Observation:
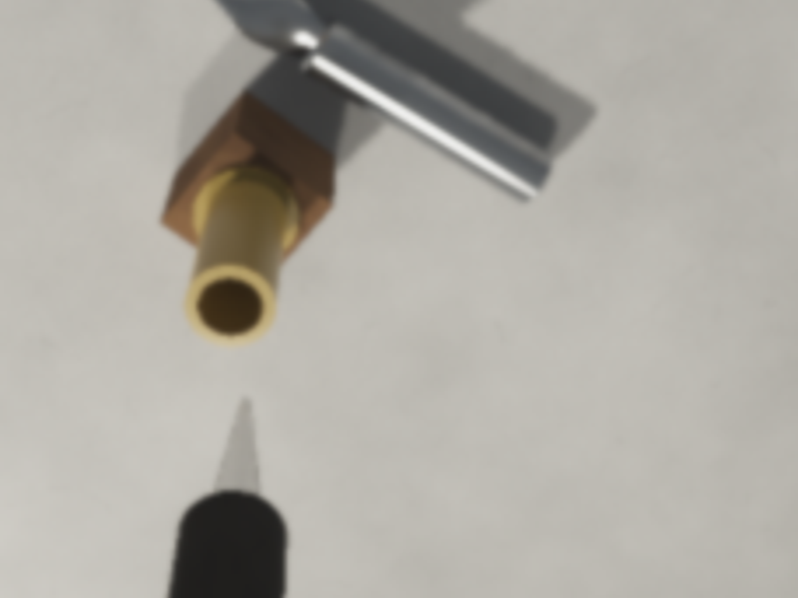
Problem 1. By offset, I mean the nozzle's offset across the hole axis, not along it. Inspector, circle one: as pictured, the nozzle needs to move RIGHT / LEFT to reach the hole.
Left

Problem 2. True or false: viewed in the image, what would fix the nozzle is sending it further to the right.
False

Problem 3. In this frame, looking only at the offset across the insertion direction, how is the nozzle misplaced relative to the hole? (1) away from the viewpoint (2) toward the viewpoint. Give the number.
1

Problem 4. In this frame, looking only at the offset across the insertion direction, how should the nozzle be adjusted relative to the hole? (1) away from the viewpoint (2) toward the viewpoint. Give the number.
2

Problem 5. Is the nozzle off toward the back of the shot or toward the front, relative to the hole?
Toward the back

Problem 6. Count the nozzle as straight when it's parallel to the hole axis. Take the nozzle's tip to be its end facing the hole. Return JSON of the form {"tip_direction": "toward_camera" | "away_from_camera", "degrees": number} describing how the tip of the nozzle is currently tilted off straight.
{"tip_direction": "away_from_camera", "degrees": 2}

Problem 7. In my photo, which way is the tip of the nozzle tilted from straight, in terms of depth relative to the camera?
Away from the camera

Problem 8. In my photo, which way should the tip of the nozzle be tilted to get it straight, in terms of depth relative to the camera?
Toward the camera
